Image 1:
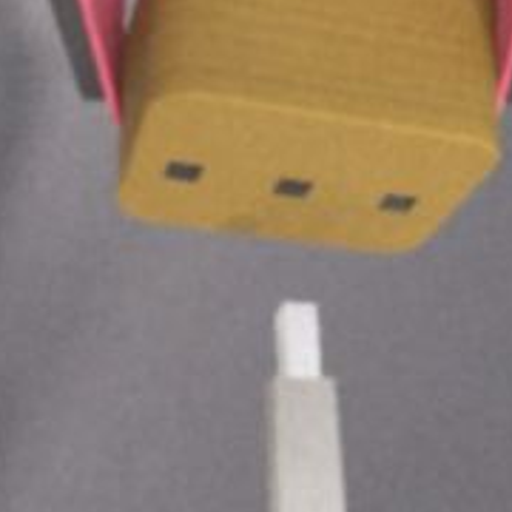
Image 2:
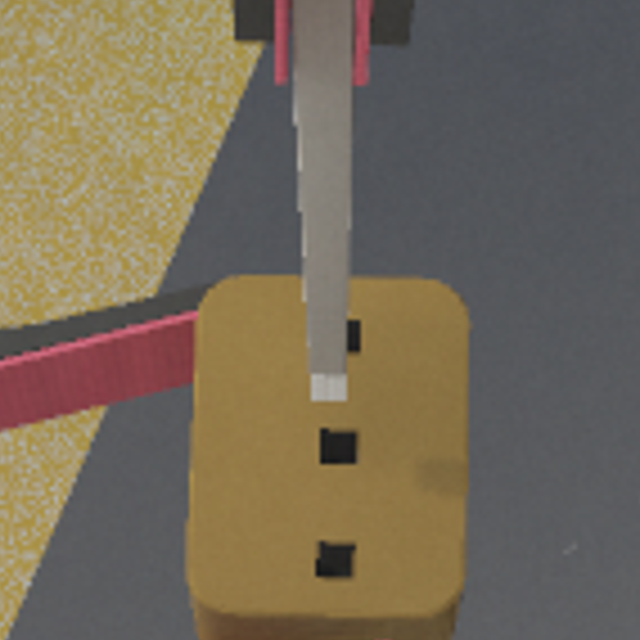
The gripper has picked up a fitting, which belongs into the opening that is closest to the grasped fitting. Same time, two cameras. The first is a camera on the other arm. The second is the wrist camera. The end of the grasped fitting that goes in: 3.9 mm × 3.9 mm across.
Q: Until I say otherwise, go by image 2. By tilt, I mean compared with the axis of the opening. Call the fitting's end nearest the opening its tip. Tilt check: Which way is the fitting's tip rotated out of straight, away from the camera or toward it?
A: The tip is rotated 4° toward the camera.
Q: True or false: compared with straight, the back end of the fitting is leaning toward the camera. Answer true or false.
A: false
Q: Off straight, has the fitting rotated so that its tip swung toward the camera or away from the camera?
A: Toward the camera
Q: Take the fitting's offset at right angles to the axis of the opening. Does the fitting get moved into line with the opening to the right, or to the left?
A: right
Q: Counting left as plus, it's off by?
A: 1.3 mm
